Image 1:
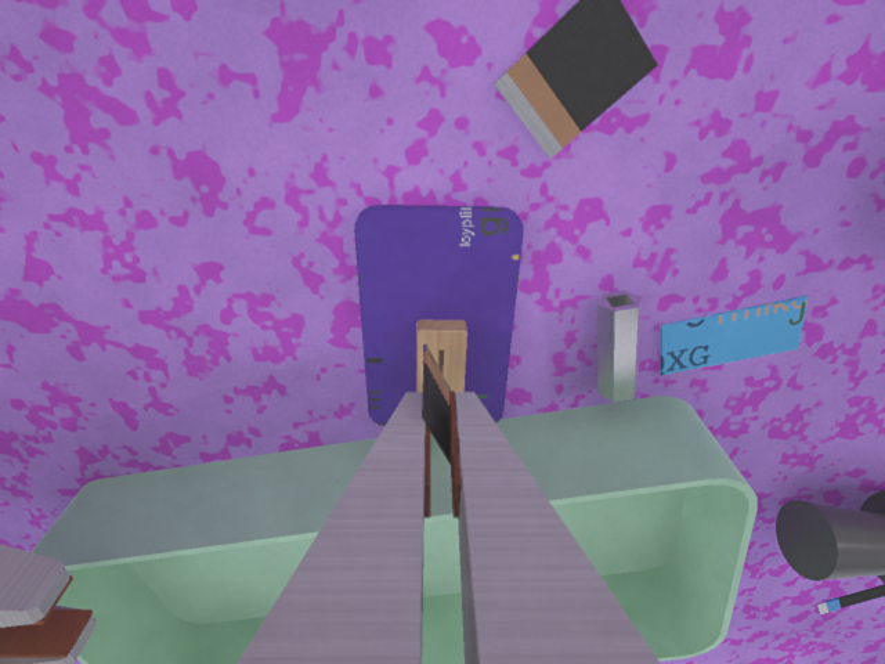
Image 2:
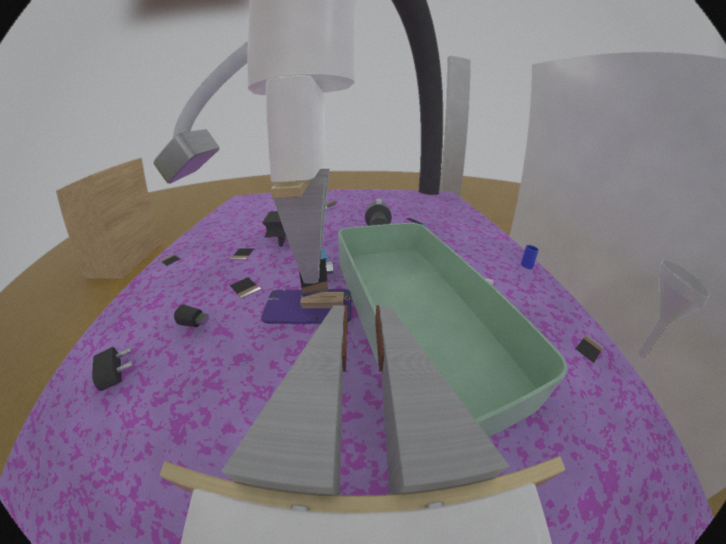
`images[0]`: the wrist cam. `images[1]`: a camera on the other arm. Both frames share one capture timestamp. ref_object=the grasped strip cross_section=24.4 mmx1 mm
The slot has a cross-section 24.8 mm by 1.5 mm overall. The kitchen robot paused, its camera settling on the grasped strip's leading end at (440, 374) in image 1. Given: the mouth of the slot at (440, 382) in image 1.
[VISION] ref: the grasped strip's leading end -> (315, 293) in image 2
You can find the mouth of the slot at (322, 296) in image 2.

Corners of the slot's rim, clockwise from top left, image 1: (439, 350), (443, 350), (442, 411), (437, 411)
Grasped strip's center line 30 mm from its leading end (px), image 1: (442, 442)
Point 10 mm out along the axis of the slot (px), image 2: (321, 287)
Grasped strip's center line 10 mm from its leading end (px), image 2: (314, 284)
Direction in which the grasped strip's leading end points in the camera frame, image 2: [-0.01, 0.86, 0.51]
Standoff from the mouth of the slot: 3.9 mm
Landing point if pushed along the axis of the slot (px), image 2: (315, 297)
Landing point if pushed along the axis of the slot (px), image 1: (440, 367)
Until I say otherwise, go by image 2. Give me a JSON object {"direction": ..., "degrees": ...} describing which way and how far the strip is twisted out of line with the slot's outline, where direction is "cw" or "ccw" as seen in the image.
{"direction": "ccw", "degrees": 24.5}
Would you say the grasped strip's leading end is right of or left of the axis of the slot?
Left
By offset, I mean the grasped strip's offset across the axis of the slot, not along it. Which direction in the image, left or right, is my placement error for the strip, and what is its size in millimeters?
Left, 6.0 mm
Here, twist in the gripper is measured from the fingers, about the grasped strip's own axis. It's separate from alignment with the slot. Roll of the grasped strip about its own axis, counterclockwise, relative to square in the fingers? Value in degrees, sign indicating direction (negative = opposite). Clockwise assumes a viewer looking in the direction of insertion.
24.5
